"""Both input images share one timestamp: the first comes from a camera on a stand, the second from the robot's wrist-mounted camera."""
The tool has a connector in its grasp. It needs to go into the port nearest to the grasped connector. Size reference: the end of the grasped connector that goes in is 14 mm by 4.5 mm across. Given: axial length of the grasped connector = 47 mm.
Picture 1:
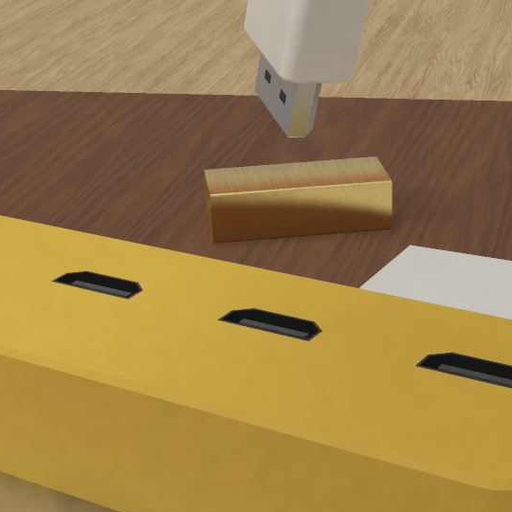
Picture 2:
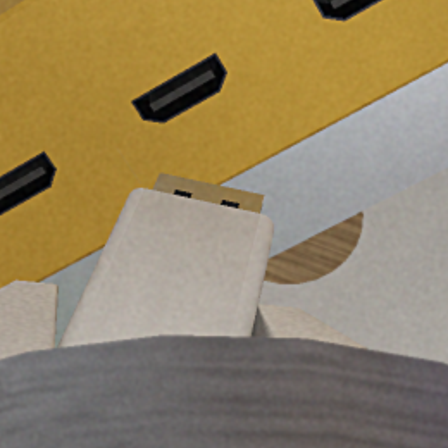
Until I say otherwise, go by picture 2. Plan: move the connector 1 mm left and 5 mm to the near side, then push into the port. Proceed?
Not yet. Tilt the connector's rear end 15° right and 4° to the near side, pivoting on its tip. Turn it 38° counterclockwise, as seen from its rear end. Then make that move, and push it straight in.
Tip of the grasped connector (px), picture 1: (285, 114)
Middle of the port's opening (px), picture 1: (273, 322)
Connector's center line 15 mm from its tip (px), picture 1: (304, 14)
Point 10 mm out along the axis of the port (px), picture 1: (270, 259)
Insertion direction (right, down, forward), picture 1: [0.06, 0.92, 0.38]
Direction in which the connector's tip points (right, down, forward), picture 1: [-0.14, 0.83, 0.54]
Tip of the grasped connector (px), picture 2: (209, 197)
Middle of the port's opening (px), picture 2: (182, 92)
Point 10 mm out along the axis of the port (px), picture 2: (185, 114)
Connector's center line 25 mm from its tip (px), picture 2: (171, 308)
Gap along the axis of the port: 30 mm
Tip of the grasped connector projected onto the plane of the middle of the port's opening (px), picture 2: (195, 117)
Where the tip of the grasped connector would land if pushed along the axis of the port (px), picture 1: (291, 311)
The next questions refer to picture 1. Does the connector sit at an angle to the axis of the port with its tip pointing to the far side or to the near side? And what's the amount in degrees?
Far side, 10°
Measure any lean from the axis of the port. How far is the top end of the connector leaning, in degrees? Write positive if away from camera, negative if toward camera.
-10°
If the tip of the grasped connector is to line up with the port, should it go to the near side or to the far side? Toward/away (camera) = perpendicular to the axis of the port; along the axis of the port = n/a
Near side
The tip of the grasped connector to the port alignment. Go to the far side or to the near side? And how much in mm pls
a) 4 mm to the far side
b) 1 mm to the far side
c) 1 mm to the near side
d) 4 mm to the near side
d
